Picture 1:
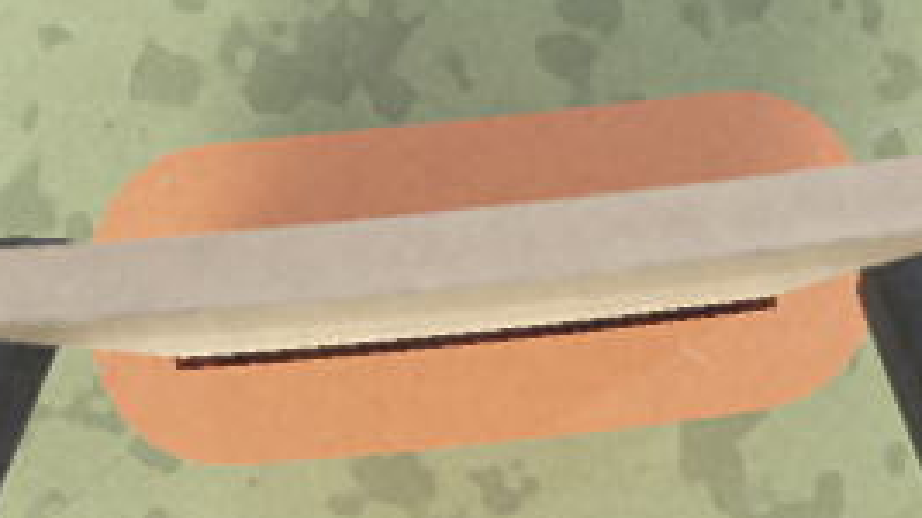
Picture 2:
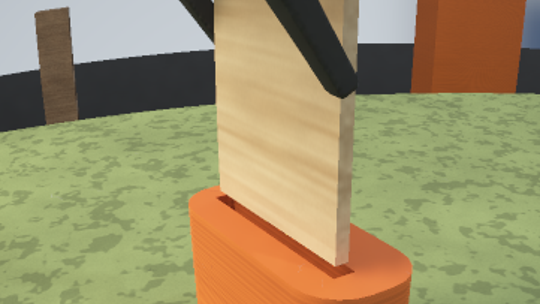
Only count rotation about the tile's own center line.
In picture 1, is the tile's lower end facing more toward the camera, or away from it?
away
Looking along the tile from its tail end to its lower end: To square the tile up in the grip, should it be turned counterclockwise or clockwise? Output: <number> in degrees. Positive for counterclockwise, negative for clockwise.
-7
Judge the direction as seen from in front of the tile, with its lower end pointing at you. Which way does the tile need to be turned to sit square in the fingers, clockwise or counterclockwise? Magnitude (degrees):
7° counterclockwise
